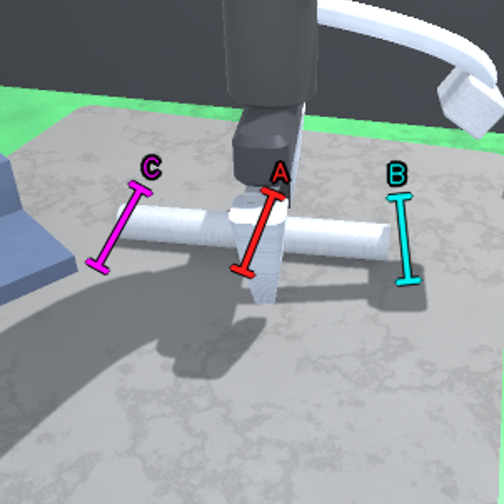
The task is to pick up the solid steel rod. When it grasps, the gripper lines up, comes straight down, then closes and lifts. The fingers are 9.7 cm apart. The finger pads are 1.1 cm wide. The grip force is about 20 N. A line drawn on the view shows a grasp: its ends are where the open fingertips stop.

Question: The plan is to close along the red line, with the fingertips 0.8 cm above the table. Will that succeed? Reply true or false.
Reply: true
